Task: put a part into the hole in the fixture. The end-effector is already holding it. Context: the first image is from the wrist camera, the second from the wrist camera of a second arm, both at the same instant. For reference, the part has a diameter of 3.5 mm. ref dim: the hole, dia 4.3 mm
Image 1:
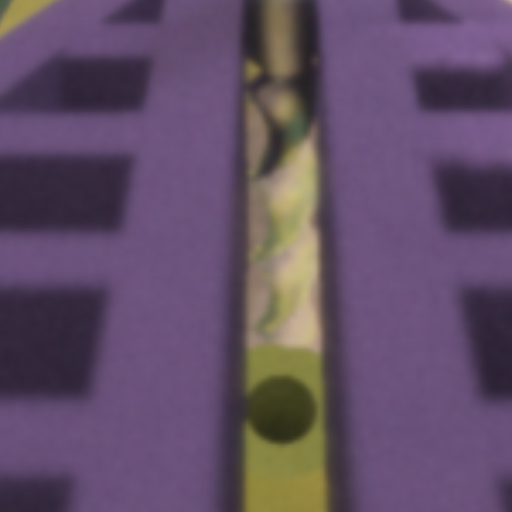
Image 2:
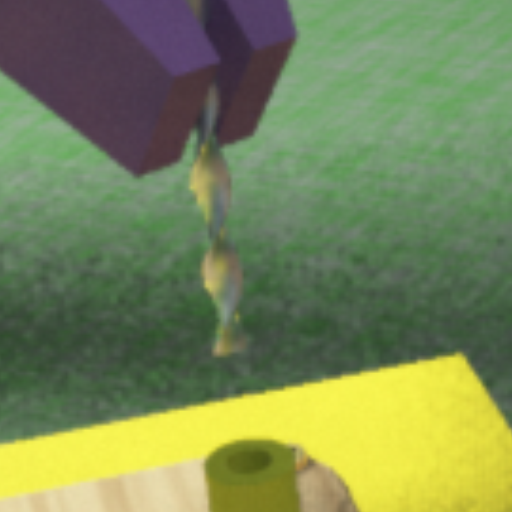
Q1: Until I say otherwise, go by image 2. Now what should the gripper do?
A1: It's lined up and straight, so slide it straight in.
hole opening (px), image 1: [281, 409]
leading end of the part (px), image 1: [283, 331]
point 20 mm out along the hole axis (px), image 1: [279, 259]
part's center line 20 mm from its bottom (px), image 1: [281, 162]
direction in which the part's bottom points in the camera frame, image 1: [0.04, 0.64, 0.77]
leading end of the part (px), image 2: [231, 348]
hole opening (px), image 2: [249, 461]
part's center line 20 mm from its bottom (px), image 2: [206, 146]
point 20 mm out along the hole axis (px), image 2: [226, 269]
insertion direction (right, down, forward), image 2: [0.06, 0.90, 0.44]
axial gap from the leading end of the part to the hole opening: 11.9 mm
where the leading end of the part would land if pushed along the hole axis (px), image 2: [244, 460]
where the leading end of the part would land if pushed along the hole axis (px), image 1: [284, 416]
